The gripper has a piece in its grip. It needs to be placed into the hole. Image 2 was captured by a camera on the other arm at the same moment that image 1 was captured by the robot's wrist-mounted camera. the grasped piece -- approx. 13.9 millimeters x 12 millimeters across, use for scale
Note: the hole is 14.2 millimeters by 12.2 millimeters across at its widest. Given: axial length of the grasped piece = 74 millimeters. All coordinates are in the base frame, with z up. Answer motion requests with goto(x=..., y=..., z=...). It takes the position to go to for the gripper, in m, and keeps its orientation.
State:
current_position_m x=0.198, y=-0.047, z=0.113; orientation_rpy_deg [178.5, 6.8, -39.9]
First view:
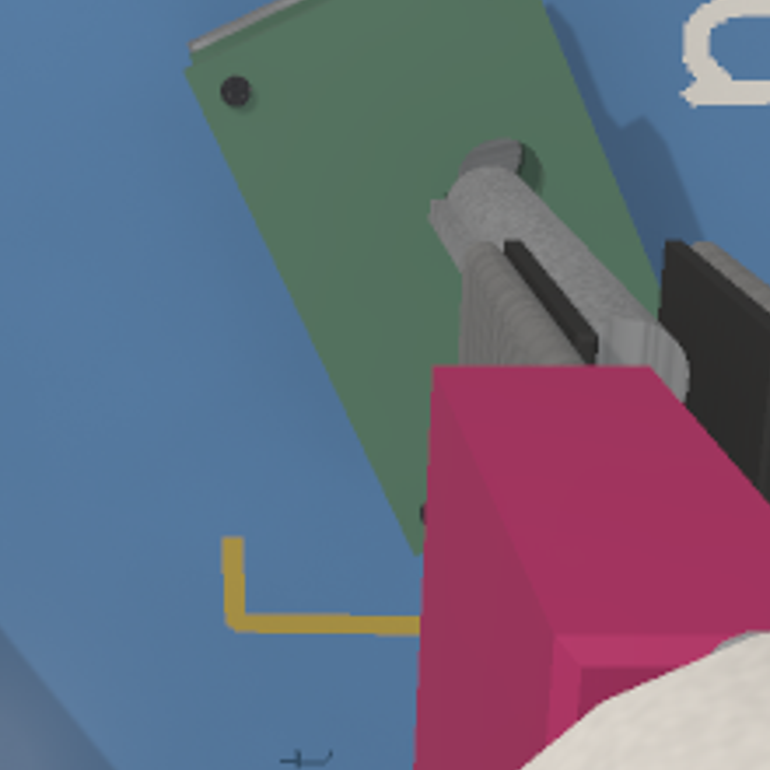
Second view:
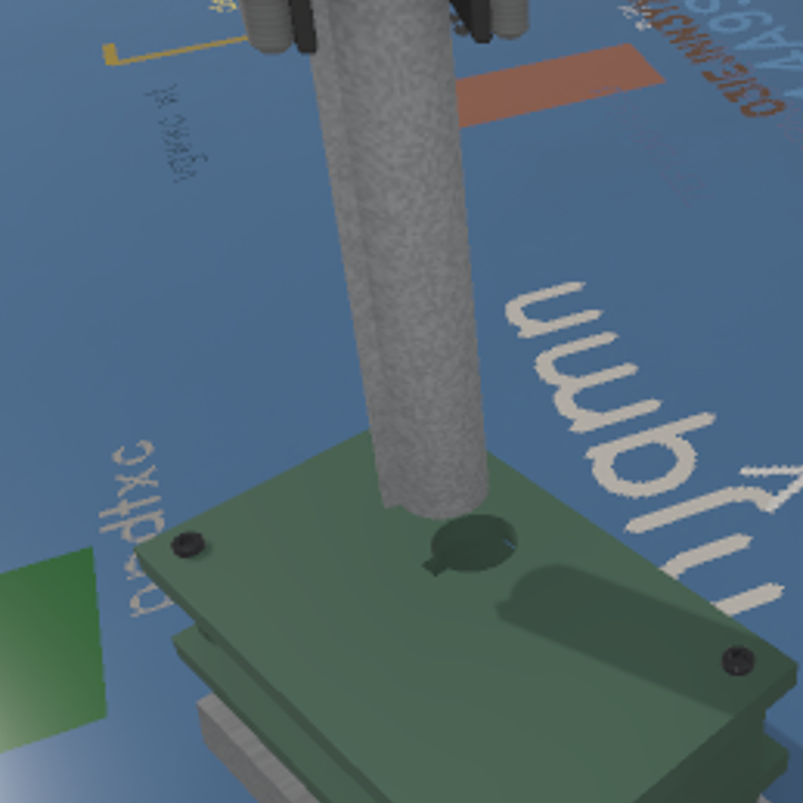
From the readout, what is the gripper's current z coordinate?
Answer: 0.113

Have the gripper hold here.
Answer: goto(x=0.198, y=-0.047, z=0.113)
